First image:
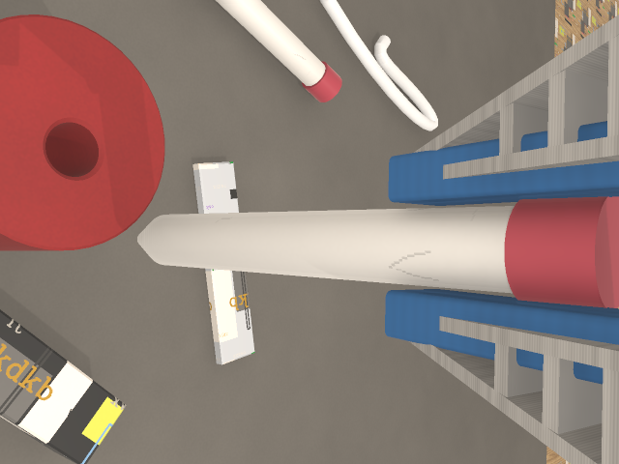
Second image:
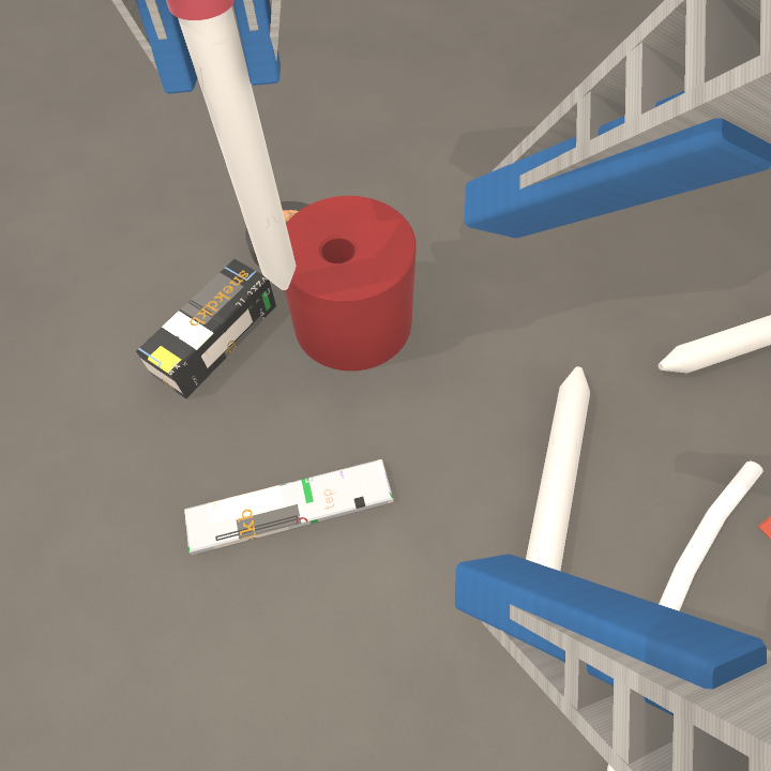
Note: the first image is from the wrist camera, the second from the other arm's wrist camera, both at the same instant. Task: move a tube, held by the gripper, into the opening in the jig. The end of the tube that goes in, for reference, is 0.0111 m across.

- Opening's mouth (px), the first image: (74, 149)

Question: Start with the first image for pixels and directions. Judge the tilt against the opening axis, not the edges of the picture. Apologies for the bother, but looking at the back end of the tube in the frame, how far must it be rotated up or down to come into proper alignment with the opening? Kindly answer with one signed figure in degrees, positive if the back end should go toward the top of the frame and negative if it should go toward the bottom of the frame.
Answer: +2°
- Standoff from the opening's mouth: 1 mm
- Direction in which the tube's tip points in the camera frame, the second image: [0.04, 0.50, 0.87]
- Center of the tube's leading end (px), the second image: (284, 287)
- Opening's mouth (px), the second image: (338, 249)
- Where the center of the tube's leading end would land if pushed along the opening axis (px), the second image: (284, 289)
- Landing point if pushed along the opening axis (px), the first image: (139, 239)

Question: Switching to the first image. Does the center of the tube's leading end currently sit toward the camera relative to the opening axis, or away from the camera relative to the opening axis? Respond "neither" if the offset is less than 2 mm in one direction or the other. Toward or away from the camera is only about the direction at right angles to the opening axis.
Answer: Away

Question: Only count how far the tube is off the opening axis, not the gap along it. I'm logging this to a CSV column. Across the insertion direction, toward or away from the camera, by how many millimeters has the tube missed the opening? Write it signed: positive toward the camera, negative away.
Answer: -12
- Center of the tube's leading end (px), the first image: (142, 239)
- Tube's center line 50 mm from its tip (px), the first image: (297, 243)
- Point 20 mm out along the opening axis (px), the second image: (333, 205)
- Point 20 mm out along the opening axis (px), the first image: (122, 136)
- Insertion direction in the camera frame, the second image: [0.01, 0.50, 0.87]
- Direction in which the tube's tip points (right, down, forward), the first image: [-0.73, -0.01, 0.68]
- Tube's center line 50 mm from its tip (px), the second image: (249, 165)
